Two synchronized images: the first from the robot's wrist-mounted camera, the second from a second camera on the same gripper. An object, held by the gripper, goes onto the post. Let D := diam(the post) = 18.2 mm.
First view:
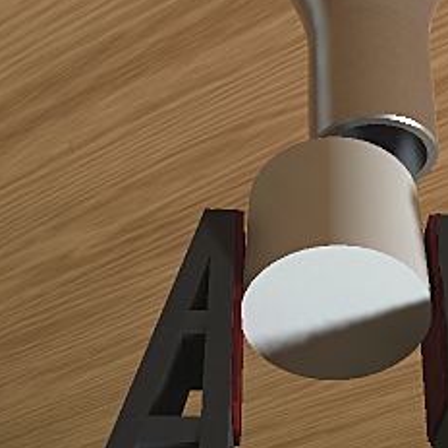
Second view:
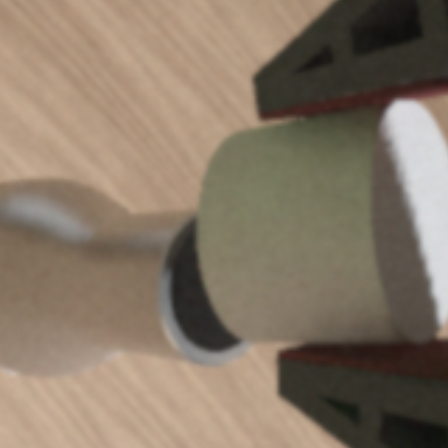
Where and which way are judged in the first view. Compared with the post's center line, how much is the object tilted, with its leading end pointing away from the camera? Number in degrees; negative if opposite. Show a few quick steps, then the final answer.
If it were straight, the object would be seen about 56° from end-on
It's seen about 39° from end-on
Its rear end leans 56 - 39 = 17° towards the camera, so its leading end points away from the camera
Answer: 17

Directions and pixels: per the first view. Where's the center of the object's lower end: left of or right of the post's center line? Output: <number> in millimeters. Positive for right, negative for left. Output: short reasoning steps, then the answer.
Leading end at (334, 205), post at (374, 157)
Gap along the axis ≈ 7.9 mm
Pushed straight on, it lands at (333, 157)
Its miss has a component of 41.0 px left
Scale that way ≈ 7.22 px/mm
Offset = 41.0 / 7.22 = 5.7 mm
Answer: -5.7

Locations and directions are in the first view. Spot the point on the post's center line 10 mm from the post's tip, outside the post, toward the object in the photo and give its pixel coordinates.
(377, 218)

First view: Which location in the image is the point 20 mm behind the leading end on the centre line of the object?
(337, 310)

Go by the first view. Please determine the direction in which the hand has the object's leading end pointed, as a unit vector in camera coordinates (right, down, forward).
[-0.10, -0.67, 0.74]

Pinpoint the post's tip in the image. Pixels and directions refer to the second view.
(219, 287)

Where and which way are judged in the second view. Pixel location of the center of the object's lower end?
(254, 236)

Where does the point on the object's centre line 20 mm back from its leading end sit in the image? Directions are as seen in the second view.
(411, 221)

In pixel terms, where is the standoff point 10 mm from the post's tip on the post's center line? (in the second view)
(272, 289)

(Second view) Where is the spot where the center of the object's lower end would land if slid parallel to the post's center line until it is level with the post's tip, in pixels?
(214, 237)
